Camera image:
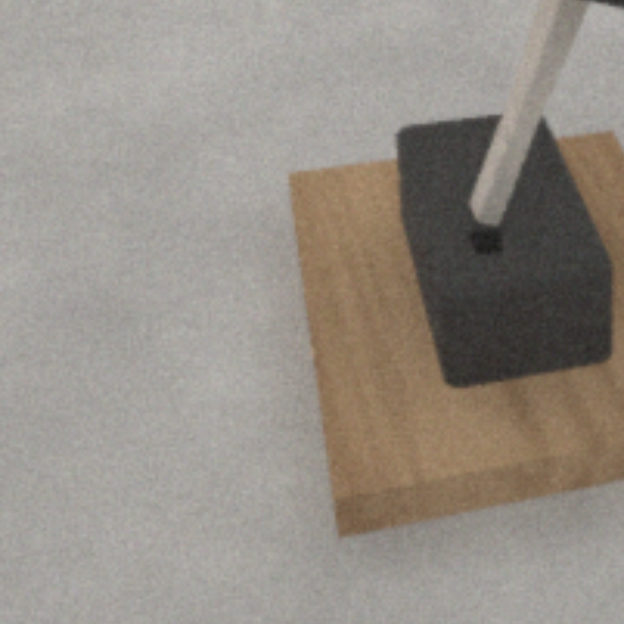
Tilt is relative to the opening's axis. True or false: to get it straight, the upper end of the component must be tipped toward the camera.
True
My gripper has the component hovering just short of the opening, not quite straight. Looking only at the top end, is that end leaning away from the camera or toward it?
Away from the camera.
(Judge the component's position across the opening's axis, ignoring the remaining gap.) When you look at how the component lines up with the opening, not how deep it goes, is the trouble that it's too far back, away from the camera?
Yes
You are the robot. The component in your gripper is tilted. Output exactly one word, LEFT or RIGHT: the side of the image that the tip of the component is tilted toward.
LEFT
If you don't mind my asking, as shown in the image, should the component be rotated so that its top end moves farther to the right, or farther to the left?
Its top end should move 20° farther to the left.
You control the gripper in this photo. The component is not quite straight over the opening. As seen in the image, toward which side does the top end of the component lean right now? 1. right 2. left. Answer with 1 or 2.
1
